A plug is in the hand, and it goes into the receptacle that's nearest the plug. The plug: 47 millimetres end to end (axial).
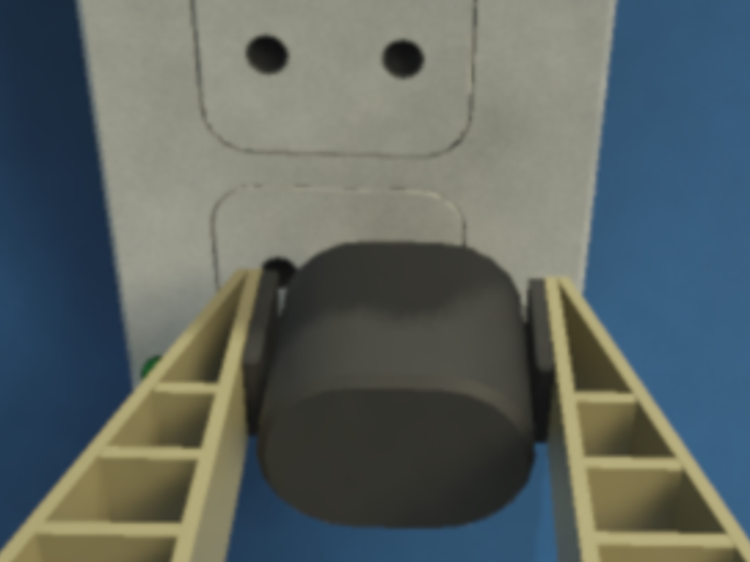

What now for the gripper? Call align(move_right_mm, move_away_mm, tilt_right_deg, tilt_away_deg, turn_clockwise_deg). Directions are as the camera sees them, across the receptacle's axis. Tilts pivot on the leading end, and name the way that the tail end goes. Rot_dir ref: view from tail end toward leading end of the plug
align(-10.1, 4.8, 0, 0, 0)
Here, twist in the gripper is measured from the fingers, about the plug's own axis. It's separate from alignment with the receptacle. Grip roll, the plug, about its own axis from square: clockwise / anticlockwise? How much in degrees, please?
0 degrees
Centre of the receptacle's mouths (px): (339, 274)
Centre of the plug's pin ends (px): (406, 255)
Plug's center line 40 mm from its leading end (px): (397, 424)
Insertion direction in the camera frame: [-0.01, -0.56, 0.83]
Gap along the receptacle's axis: 0.2 mm
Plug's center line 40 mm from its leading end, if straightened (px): (397, 424)
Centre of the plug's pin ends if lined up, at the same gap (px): (339, 275)
